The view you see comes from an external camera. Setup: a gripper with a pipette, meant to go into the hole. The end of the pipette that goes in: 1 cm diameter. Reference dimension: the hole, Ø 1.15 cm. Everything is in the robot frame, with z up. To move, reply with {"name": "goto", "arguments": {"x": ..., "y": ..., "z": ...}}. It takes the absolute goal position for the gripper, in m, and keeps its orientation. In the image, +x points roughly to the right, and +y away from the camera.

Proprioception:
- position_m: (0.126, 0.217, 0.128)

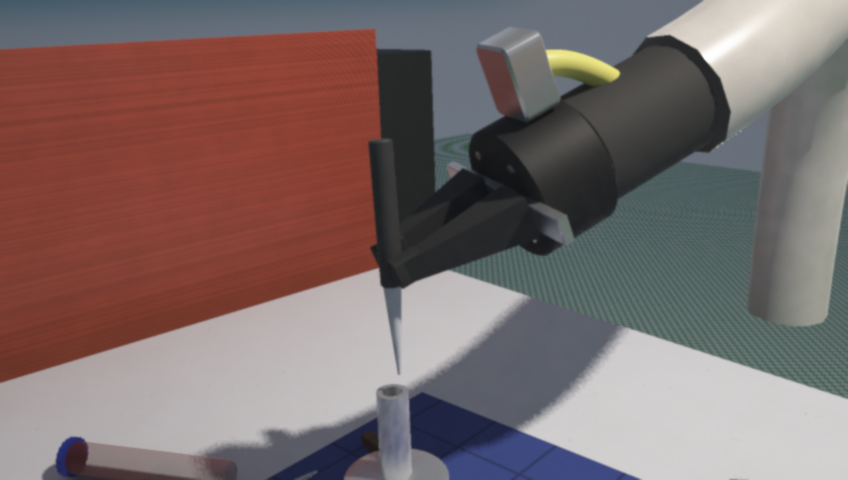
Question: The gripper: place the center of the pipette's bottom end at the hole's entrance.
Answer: {"name": "goto", "arguments": {"x": 0.121, "y": 0.219, "z": 0.117}}

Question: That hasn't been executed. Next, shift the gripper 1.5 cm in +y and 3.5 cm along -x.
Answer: {"name": "goto", "arguments": {"x": 0.091, "y": 0.232, "z": 0.128}}
